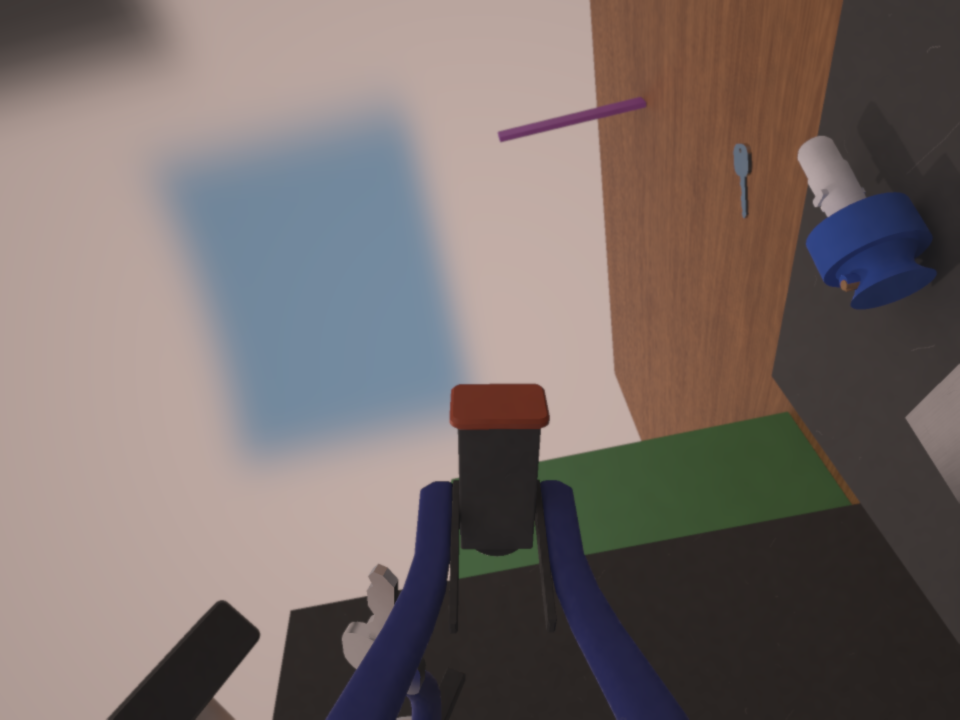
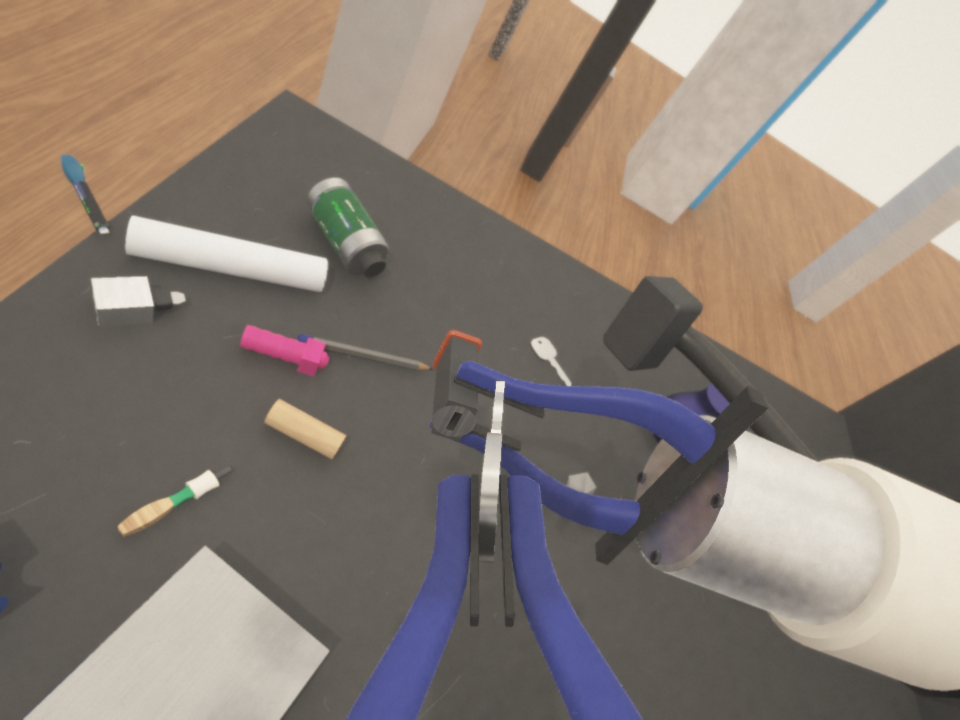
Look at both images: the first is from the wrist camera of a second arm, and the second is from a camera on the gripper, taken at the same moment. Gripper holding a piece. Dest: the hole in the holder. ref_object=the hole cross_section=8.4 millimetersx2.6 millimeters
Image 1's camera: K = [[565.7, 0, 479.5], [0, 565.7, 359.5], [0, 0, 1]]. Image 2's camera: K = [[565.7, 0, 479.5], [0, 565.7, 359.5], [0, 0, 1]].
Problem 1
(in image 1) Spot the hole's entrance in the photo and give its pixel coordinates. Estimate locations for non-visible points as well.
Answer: (496, 531)
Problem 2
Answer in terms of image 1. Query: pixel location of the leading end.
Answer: (380, 569)
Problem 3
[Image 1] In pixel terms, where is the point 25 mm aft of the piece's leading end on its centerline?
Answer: (382, 623)
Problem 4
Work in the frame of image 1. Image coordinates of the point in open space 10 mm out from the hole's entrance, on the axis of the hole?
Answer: (495, 560)
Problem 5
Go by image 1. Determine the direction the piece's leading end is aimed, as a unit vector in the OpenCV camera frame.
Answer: [0.09, -0.78, -0.62]
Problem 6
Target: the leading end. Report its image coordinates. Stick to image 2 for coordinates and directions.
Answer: (500, 383)
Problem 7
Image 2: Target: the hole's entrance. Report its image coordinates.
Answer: (454, 421)
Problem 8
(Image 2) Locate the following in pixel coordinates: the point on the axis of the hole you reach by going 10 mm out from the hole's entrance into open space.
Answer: (453, 444)
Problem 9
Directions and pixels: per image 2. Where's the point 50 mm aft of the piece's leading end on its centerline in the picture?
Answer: (489, 512)
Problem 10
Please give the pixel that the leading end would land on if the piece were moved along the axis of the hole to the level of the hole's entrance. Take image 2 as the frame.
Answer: (499, 366)
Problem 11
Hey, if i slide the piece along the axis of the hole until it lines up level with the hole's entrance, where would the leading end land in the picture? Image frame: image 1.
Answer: (377, 546)
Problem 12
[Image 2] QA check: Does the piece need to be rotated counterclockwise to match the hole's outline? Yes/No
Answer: No
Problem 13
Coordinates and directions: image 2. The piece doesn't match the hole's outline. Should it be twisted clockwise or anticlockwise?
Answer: clockwise
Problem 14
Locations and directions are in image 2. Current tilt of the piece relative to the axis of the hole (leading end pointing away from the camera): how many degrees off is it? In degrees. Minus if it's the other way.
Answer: 8
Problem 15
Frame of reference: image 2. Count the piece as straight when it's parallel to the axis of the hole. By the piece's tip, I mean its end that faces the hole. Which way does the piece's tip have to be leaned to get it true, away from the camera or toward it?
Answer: Toward
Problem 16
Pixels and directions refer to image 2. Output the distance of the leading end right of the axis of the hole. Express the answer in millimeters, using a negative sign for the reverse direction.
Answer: 14.1
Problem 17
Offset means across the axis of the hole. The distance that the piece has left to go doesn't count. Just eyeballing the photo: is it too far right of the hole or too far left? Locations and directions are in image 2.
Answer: It's too far right.
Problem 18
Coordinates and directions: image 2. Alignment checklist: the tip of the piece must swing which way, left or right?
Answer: left
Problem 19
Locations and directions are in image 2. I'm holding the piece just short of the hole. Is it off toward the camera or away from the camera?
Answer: It's off toward the camera.
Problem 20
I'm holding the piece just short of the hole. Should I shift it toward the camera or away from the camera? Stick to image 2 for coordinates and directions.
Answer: I should shift it away from the camera.
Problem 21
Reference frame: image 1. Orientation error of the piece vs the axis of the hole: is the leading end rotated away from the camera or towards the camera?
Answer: towards
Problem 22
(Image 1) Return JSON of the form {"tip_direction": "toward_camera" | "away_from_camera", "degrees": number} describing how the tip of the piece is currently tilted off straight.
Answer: {"tip_direction": "toward_camera", "degrees": 8}
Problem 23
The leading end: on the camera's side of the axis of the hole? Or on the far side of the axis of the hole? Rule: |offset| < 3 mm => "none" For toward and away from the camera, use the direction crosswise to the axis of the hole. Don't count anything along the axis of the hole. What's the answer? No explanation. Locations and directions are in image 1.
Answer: none
